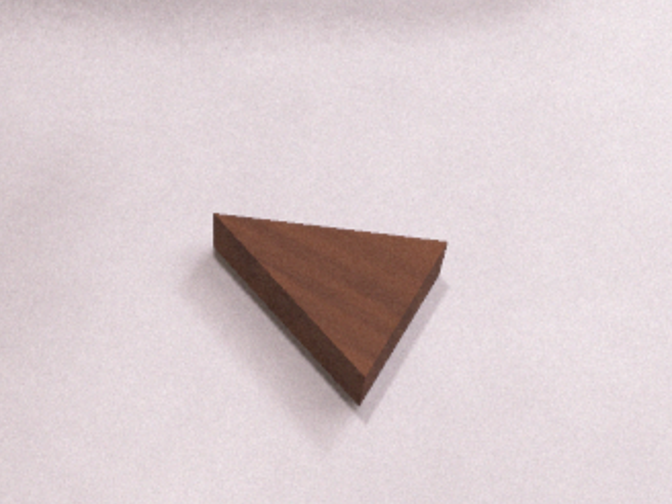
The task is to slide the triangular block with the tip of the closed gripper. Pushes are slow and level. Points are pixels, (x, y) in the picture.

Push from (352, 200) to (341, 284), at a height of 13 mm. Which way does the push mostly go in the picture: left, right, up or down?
down

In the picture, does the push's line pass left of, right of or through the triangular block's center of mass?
Through it

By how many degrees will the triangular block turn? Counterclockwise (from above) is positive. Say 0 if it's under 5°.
0
